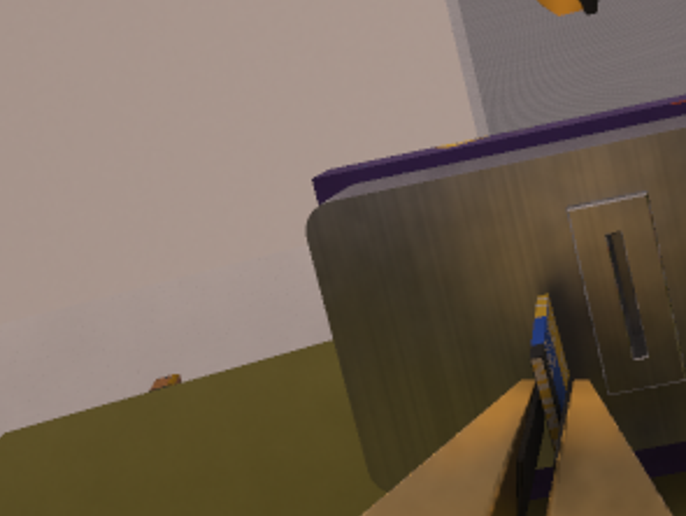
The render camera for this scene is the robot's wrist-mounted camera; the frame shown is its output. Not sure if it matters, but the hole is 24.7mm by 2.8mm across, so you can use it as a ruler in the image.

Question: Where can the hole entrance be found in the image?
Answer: (627, 296)

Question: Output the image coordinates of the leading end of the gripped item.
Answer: (558, 353)

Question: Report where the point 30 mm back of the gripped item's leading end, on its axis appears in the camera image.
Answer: (554, 422)

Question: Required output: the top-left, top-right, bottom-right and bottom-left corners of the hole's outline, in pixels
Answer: (606, 235), (620, 232), (648, 356), (633, 359)

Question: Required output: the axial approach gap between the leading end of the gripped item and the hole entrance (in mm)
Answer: 0.4 mm

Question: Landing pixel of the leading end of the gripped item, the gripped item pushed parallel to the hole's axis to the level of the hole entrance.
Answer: (558, 353)

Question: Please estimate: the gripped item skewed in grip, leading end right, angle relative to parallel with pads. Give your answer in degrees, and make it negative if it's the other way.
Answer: -3

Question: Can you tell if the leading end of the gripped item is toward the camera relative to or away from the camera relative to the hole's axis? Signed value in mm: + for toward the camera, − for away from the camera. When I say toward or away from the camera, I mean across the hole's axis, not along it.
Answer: -12.9

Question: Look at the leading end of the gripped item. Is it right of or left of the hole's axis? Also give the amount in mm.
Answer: Left, 11.6 mm

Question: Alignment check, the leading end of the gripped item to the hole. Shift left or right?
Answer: Right

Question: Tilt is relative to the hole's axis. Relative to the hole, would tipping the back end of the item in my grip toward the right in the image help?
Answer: No

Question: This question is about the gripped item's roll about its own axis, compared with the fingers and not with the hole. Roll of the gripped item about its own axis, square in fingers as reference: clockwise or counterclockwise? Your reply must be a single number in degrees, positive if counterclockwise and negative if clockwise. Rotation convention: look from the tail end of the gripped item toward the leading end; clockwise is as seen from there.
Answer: +13

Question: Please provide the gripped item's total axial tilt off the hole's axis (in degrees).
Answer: 3 deg
